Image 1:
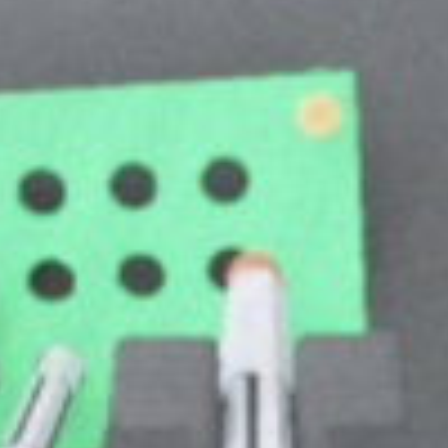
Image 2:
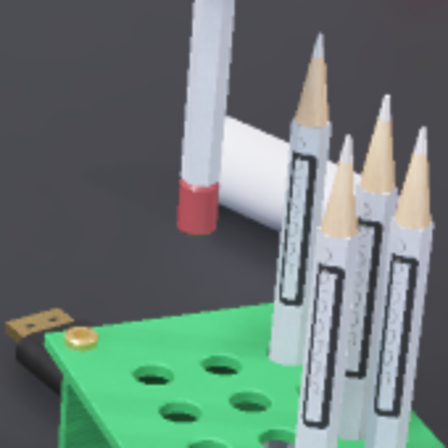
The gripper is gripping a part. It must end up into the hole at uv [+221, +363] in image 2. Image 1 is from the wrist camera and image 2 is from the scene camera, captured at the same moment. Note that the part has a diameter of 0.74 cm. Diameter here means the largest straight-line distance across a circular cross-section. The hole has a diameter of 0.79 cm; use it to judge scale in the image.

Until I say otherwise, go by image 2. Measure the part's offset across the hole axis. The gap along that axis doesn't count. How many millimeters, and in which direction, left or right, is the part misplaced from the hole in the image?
7 mm, left
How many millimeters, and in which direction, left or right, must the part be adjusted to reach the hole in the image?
7 mm, right
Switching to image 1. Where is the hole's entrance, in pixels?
(231, 272)
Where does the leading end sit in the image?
(256, 275)
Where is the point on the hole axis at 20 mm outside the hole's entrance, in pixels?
(230, 304)
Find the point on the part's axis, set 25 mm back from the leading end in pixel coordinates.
(257, 324)
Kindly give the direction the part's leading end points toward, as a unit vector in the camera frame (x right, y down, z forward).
[0.01, -0.29, 0.96]
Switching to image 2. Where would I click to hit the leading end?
(196, 230)
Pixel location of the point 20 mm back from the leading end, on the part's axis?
(204, 133)
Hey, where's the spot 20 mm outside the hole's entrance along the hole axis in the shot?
(230, 271)
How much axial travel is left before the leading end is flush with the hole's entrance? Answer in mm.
27 mm
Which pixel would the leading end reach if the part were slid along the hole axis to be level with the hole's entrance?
(185, 357)
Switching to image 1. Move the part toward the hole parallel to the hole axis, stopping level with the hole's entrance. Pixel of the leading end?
(255, 233)
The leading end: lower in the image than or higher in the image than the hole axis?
higher
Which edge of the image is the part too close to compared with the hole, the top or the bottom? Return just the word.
top
